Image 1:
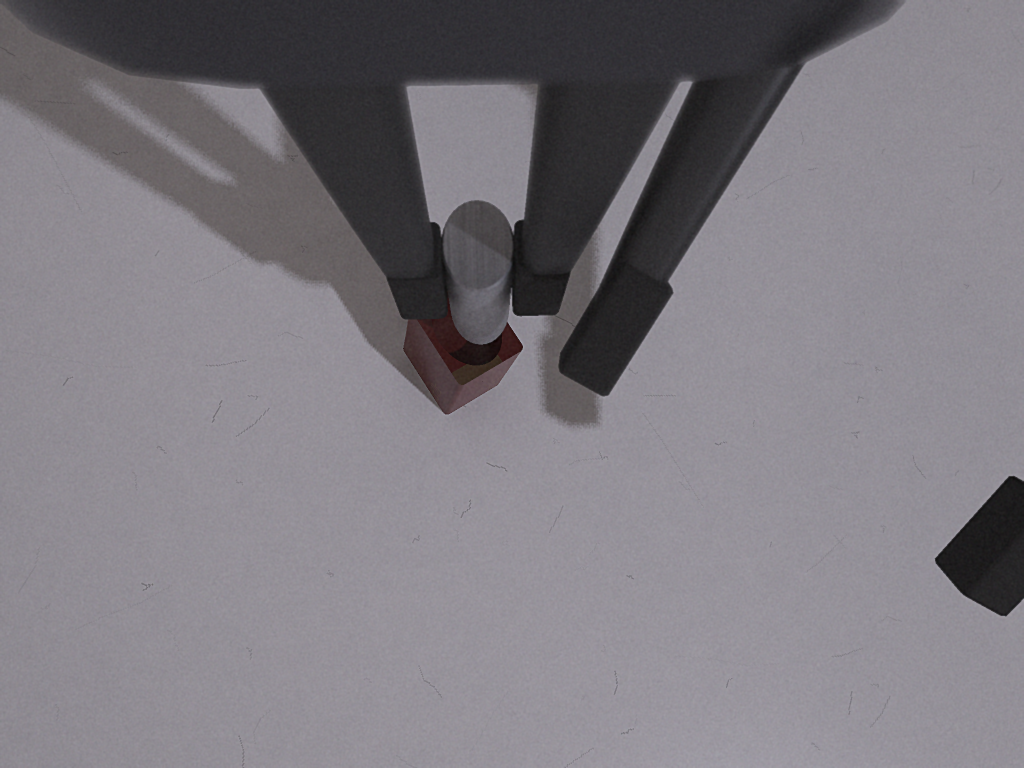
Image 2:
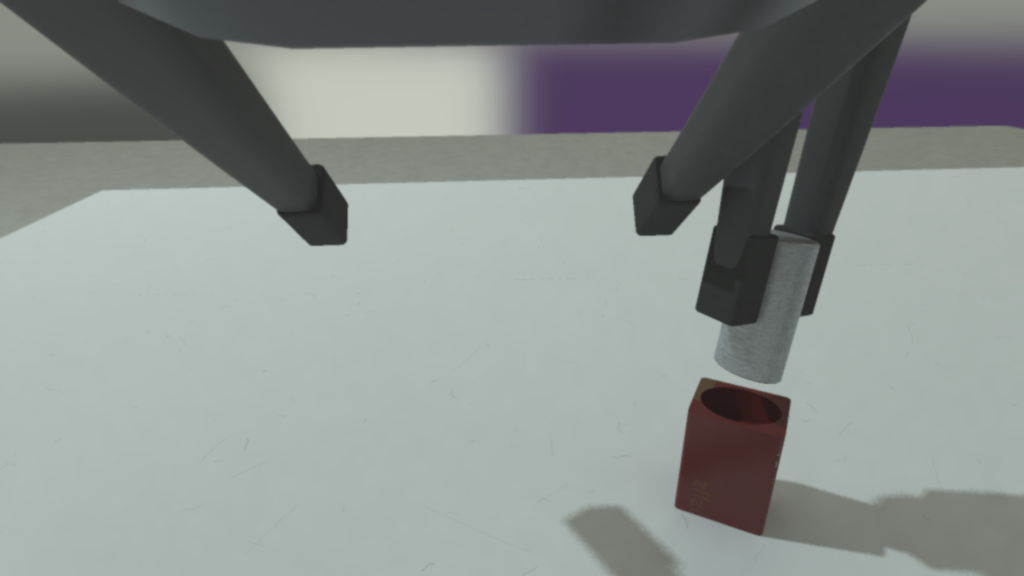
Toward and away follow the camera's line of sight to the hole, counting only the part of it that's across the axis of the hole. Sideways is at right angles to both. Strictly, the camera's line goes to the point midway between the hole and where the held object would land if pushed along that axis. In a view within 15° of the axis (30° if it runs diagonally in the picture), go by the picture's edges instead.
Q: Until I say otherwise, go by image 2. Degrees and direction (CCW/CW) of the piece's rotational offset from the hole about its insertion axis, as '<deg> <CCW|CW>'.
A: 31 CW
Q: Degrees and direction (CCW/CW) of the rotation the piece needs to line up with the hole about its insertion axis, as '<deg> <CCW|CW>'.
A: 31 CCW
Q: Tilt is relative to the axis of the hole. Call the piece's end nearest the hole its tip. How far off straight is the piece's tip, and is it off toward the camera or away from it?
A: 9°, toward the camera
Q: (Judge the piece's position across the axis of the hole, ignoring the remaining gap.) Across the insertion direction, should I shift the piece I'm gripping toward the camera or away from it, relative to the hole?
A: I should shift it away from the camera.
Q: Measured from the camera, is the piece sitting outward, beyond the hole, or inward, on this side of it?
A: Inward
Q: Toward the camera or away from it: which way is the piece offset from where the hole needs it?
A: Toward
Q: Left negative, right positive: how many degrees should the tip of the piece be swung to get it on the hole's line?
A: 4°
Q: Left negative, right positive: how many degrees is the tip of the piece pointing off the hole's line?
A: -4°
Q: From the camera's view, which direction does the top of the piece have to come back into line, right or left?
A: Left
